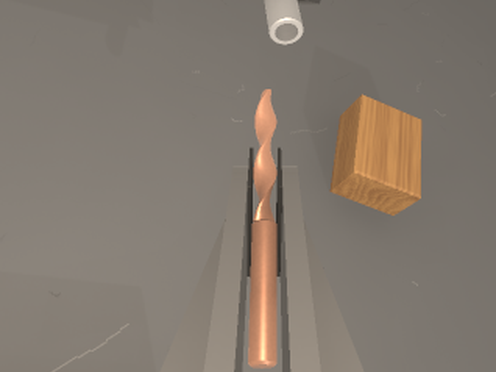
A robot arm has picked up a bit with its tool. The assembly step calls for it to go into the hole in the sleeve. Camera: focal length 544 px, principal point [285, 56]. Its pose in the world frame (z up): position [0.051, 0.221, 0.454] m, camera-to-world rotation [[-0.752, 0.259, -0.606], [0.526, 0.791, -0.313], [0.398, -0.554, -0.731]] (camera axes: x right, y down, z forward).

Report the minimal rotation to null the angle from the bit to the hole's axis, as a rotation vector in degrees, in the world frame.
[8, -6, 3]

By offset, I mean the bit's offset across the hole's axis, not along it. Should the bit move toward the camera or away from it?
toward

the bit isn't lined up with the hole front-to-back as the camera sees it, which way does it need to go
forward, toward the camera

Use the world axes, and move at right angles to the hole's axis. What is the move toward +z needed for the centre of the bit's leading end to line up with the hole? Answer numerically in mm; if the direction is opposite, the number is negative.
8

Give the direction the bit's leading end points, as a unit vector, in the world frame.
[-0.57, -0.82, -0.02]

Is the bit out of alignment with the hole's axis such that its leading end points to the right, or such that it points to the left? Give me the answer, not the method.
right

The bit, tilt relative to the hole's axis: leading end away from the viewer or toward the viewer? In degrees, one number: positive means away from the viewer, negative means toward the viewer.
-8
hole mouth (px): [286, 32]
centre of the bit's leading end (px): [266, 94]
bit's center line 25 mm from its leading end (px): [265, 178]
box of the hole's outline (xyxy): [274, 23, 298, 41]
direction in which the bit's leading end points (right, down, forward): [-0.01, -0.79, 0.62]
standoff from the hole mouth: 19 mm
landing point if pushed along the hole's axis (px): [259, 47]
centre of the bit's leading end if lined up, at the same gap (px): [295, 78]
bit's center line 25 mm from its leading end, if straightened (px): [276, 169]
